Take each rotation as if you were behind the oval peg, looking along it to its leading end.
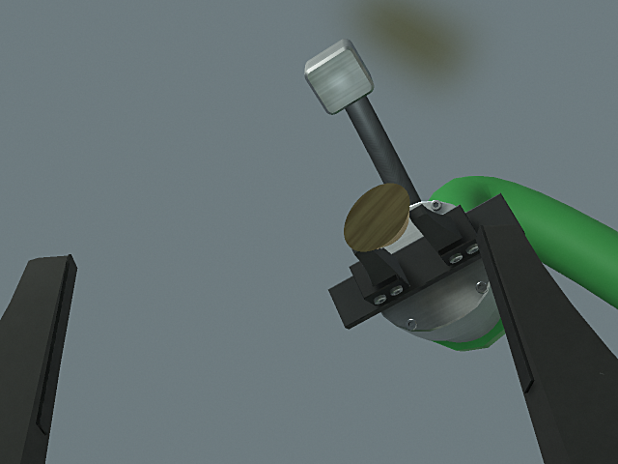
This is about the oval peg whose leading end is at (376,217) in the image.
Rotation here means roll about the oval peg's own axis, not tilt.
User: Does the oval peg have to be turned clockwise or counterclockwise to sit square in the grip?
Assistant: counterclockwise
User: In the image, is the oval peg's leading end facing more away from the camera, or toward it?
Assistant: toward
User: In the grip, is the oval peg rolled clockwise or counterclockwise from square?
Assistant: clockwise
